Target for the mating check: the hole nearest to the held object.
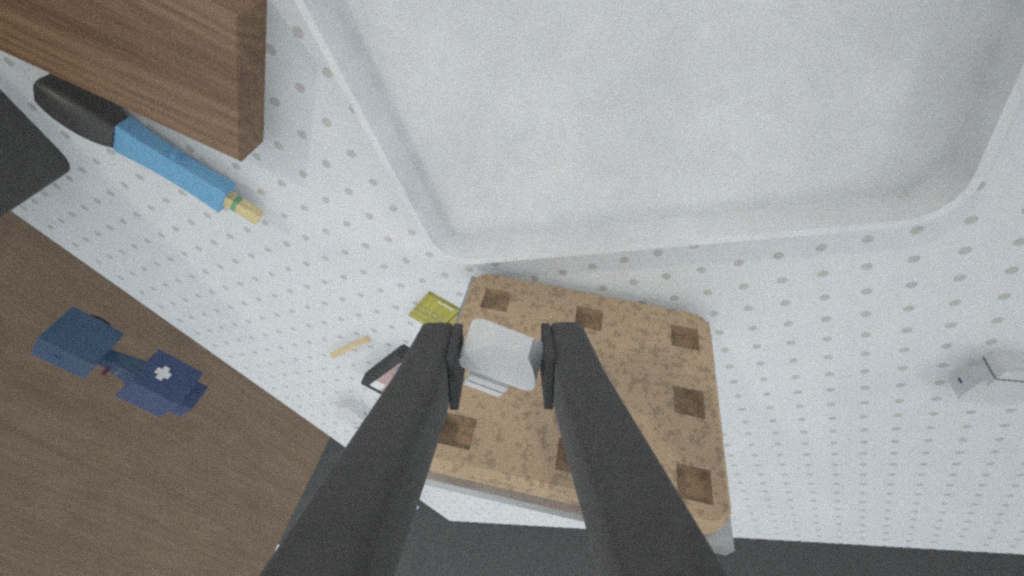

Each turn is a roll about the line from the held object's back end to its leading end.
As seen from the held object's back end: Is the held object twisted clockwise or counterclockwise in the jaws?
clockwise
